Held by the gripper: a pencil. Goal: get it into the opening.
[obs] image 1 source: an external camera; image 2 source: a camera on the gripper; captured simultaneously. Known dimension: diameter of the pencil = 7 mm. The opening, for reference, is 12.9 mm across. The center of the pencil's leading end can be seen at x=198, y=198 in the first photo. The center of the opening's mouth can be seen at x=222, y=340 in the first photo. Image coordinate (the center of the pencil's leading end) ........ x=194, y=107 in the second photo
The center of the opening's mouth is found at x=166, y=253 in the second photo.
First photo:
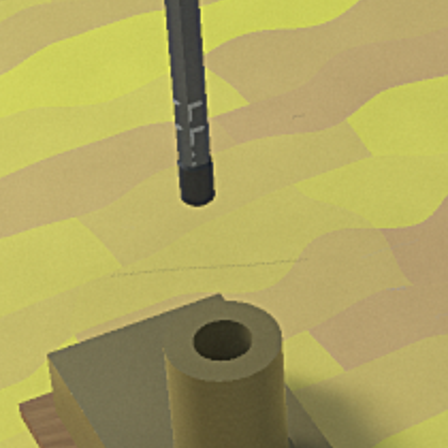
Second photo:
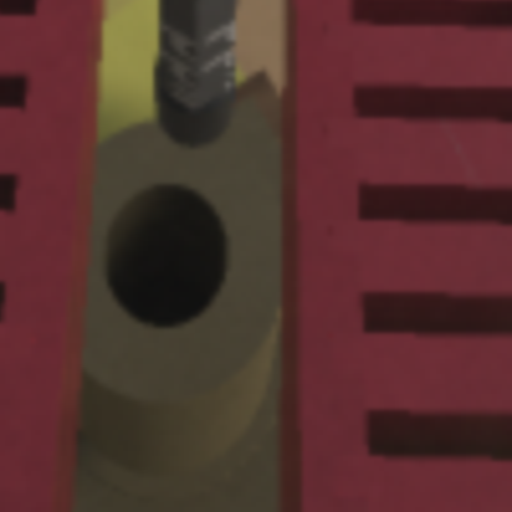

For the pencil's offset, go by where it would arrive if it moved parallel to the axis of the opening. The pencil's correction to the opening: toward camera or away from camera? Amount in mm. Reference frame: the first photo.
Away from camera, 1 mm.

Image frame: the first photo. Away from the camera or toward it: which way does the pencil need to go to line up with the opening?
away
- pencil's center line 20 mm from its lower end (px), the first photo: x=191, y=119
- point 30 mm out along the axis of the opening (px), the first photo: x=213, y=233
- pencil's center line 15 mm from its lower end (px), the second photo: x=196, y=47
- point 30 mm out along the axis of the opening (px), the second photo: x=167, y=164
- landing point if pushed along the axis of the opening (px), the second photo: x=188, y=235
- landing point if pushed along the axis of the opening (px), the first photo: x=211, y=345
